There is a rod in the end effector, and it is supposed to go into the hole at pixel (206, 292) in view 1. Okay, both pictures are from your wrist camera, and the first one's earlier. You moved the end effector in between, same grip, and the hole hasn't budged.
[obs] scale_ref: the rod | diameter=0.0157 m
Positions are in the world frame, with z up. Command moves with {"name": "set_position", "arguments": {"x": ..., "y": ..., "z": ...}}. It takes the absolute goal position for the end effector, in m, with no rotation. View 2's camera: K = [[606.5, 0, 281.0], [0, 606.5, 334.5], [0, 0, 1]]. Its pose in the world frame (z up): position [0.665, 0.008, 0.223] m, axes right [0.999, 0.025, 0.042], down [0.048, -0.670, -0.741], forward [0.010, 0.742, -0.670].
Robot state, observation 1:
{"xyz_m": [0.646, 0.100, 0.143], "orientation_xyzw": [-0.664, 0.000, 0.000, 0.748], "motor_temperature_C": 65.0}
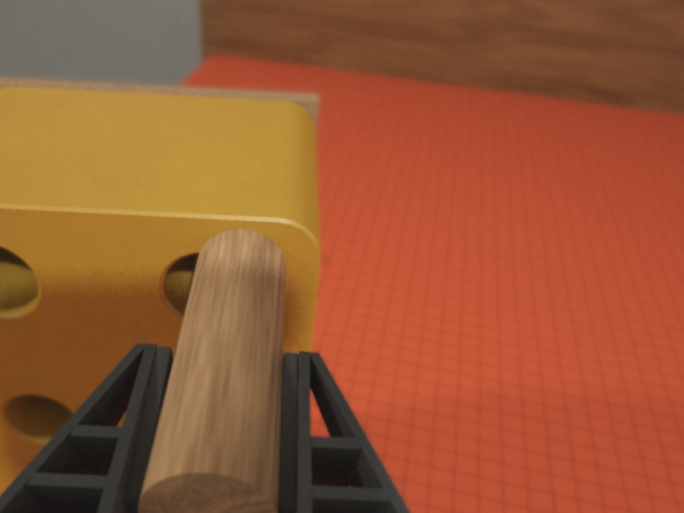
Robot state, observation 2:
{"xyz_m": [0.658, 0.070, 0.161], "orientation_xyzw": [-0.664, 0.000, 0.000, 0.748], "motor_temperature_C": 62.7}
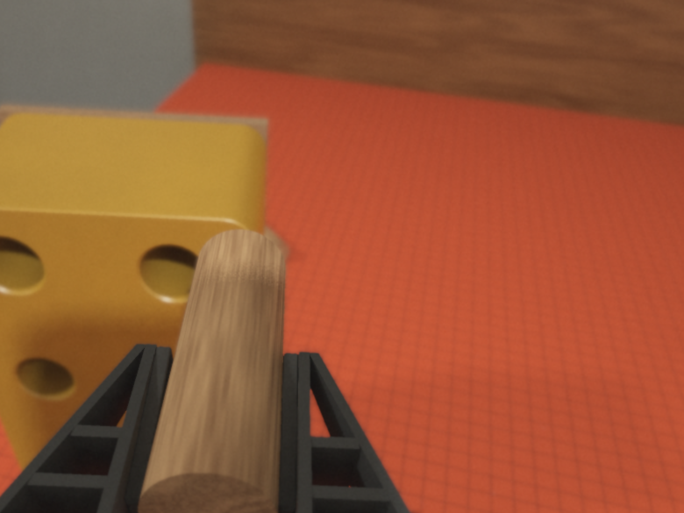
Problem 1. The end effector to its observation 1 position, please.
{"name": "set_position", "arguments": {"x": 0.646, "y": 0.100, "z": 0.143}}
